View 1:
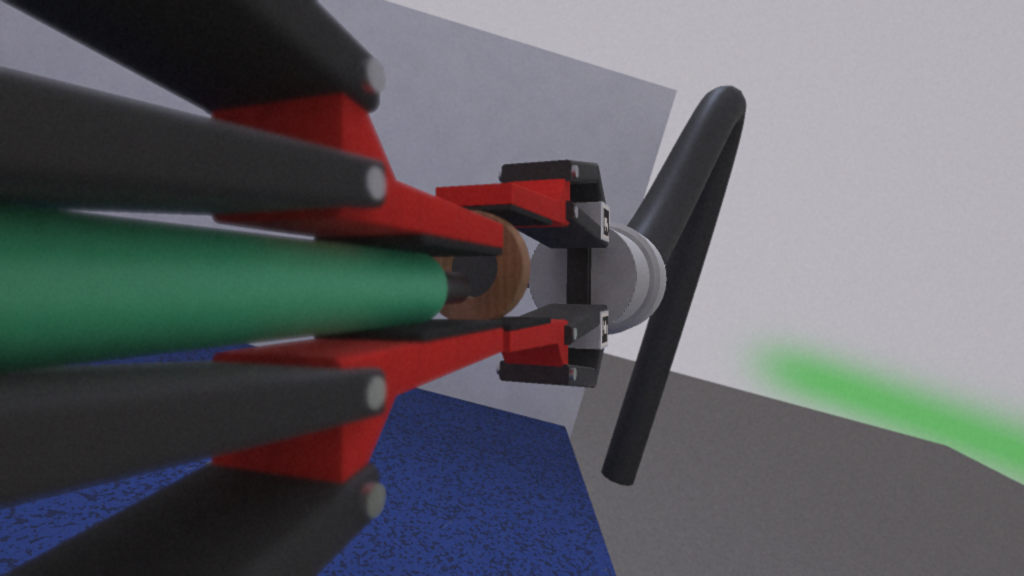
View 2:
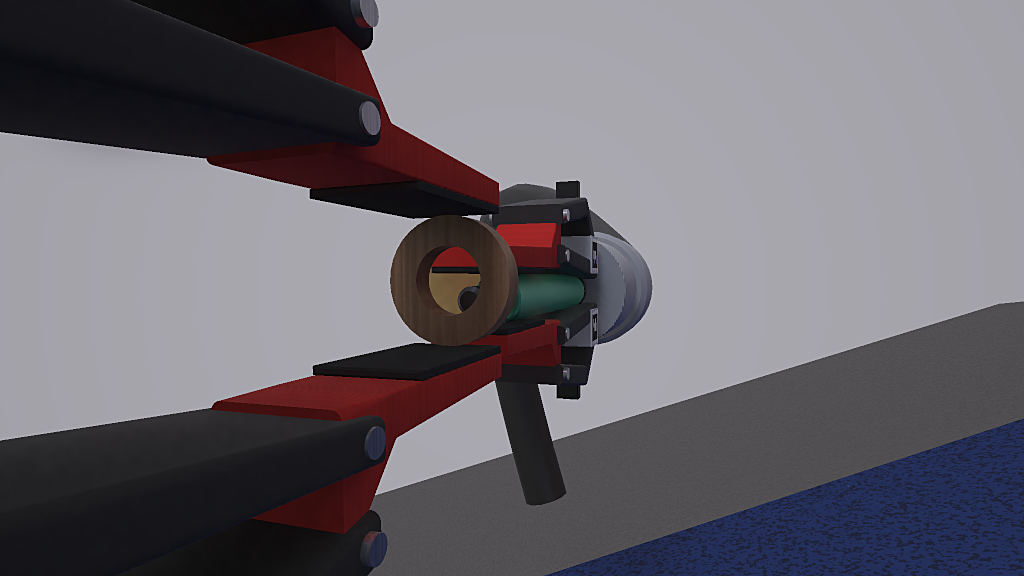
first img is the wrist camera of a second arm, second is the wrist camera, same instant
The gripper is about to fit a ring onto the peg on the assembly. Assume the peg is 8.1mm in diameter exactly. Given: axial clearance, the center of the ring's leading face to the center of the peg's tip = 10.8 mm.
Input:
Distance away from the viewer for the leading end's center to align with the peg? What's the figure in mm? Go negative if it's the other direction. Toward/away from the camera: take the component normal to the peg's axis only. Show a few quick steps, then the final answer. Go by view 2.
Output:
Leading end at (459, 280), peg at (469, 301)
Gap along the axis ≈ 10.8 mm
Pushed straight on, it lands at (475, 280)
Its miss has a component of 7.6 px toward the viewer
Scale that way ≈ 3.4 px/mm
Offset = 7.6 / 3.4 = 2.2 mm
Answer: +2.2
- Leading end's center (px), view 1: (468, 267)
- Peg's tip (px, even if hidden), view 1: (458, 287)
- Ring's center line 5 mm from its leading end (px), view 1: (476, 267)
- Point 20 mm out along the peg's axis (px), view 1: (487, 287)
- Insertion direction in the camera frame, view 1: [-0.34, 0.00, -0.94]
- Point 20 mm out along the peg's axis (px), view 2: (436, 304)
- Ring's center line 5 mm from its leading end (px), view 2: (450, 280)
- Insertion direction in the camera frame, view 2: [0.32, -0.02, 0.95]
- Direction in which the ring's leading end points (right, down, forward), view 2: [0.32, -0.02, 0.95]
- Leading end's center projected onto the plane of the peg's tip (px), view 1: (451, 265)
